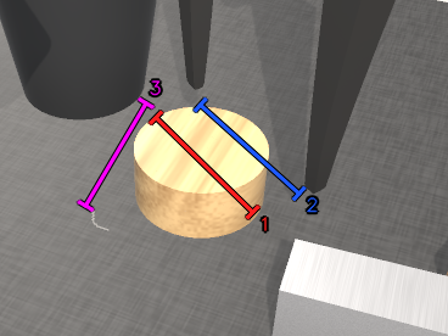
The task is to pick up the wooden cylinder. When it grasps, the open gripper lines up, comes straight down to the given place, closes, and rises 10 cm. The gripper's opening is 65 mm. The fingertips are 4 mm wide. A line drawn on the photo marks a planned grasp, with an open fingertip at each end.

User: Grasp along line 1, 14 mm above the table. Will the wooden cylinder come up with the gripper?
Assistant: Yes.
